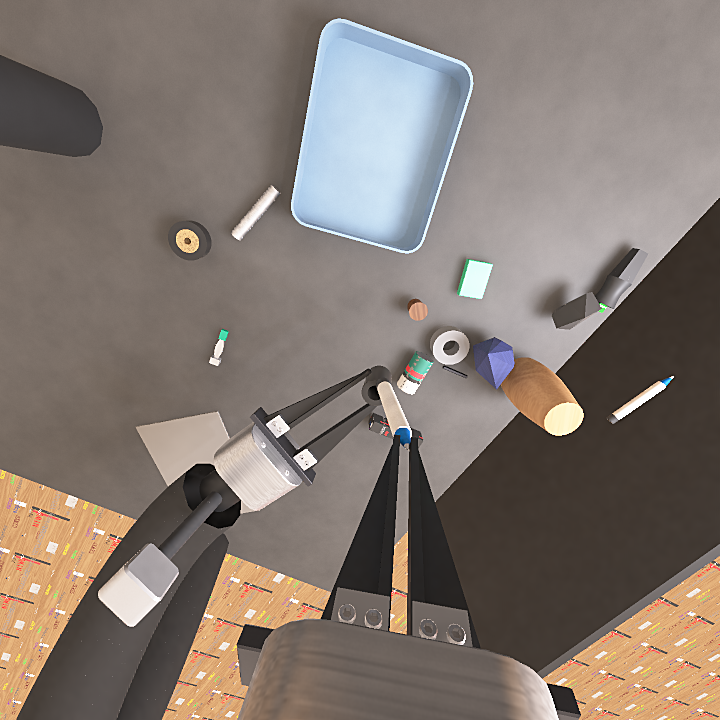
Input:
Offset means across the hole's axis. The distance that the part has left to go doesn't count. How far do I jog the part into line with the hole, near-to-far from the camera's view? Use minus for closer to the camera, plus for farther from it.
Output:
+10 mm

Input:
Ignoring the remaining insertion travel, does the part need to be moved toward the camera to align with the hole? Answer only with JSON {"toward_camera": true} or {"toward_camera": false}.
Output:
{"toward_camera": false}

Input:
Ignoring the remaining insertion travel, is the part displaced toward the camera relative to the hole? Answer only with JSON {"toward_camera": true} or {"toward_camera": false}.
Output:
{"toward_camera": true}

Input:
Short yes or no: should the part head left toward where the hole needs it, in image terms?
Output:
Yes

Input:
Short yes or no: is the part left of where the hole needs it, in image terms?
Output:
No

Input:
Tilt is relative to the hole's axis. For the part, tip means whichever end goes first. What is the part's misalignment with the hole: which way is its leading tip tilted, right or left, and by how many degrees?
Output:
Left, 12 degrees

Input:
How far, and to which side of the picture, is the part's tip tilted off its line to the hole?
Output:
12° to the left
